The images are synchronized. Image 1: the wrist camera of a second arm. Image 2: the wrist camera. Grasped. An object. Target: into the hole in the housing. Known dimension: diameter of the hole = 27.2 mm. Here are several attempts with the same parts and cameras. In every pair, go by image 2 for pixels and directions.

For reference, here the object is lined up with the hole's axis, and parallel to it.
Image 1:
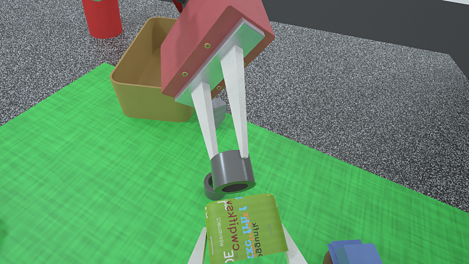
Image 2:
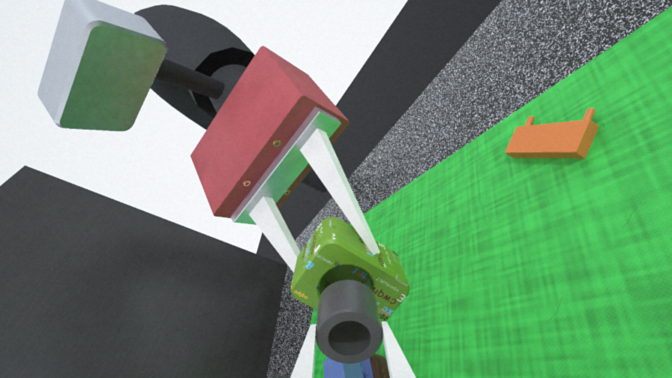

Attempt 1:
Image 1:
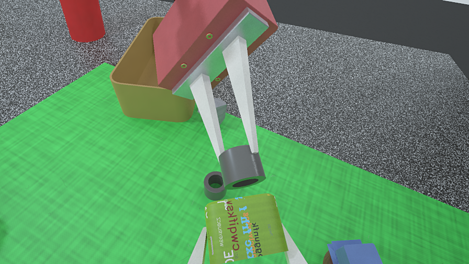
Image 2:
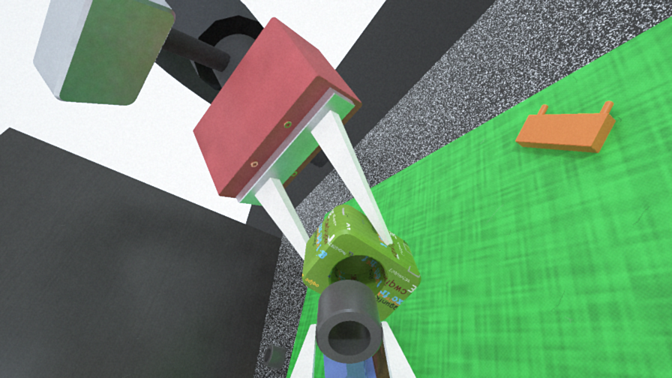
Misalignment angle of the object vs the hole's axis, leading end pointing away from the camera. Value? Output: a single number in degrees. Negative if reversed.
5
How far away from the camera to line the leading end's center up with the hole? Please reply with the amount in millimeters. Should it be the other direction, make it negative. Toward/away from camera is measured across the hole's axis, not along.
-3
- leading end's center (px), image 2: (347, 305)
